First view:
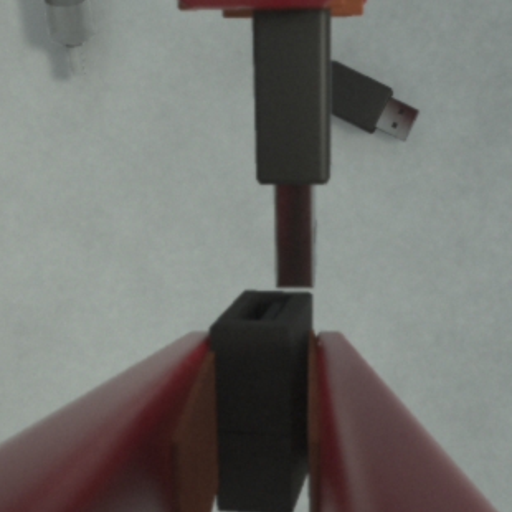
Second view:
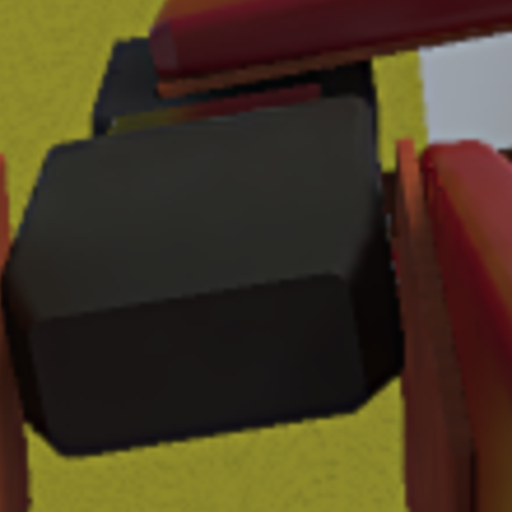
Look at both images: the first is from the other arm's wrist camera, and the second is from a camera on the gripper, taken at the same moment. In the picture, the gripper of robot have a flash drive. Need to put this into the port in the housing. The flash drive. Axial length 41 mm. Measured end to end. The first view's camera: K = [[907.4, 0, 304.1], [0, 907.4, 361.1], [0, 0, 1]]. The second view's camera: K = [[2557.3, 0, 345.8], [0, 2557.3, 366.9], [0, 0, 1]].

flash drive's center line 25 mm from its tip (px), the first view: (294, 58)

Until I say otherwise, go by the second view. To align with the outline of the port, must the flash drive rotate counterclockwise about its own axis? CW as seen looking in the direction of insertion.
no
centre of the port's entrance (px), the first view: (264, 306)
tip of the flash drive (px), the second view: (222, 137)
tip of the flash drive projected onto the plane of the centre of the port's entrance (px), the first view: (297, 306)

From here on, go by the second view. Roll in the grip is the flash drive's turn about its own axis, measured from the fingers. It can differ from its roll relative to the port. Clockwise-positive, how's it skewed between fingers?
-7°

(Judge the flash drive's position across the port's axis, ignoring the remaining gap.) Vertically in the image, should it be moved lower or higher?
Lower
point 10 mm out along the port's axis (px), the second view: (234, 235)
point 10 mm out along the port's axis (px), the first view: (262, 224)
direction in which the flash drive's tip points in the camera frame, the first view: [0.01, 0.95, 0.31]
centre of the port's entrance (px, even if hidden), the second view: (238, 190)
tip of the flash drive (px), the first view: (297, 277)
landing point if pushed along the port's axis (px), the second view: (224, 123)

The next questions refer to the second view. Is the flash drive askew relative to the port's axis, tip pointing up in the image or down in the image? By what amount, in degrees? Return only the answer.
0°
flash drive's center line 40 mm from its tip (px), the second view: (200, 356)
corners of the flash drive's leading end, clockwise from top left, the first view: (281, 266), (316, 266), (314, 289), (275, 289)

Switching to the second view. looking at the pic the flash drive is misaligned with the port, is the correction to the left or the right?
to the right

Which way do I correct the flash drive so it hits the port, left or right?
right
